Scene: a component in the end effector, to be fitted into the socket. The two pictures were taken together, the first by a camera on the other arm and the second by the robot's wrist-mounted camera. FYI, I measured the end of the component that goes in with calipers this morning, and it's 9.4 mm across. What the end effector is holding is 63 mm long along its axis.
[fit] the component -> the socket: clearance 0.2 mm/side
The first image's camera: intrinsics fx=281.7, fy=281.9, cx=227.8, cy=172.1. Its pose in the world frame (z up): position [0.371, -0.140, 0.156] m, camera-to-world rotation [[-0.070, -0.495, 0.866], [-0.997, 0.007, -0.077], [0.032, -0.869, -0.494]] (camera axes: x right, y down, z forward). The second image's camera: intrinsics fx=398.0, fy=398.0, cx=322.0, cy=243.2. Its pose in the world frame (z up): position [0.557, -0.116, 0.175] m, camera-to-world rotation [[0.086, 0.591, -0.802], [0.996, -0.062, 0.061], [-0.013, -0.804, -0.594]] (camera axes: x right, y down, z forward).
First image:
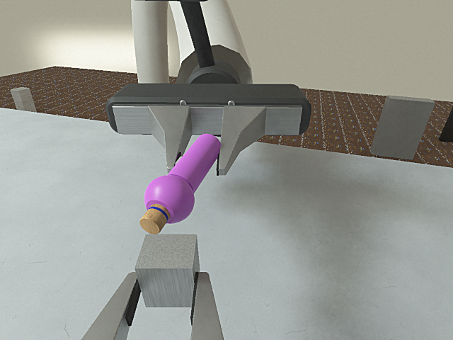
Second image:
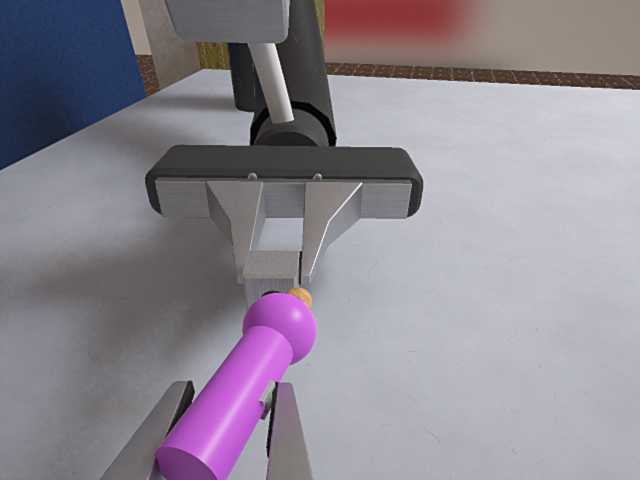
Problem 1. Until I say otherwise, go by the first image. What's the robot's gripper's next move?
Tilt the component's tail end 17.0° left and 9.9° to the far side, pivoting on its tip. Move the component 11.3 mm right and 4.0 mm to the far side. Then guide it straight in.
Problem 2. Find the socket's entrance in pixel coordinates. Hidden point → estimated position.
[172, 252]
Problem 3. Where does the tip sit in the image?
[149, 226]
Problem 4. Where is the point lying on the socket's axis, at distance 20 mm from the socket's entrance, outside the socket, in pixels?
[179, 217]
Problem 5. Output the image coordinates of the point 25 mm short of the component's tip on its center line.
[178, 187]
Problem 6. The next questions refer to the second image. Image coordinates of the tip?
[299, 298]
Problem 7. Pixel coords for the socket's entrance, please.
[273, 301]
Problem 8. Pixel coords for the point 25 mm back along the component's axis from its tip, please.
[267, 347]
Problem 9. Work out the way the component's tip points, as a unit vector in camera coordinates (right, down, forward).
[0.31, -0.44, 0.84]
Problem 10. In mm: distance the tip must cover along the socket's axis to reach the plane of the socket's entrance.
7.0 mm
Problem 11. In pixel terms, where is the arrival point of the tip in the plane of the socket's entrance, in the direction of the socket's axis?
[300, 285]
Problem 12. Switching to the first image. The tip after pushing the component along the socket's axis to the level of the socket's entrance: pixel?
[145, 239]
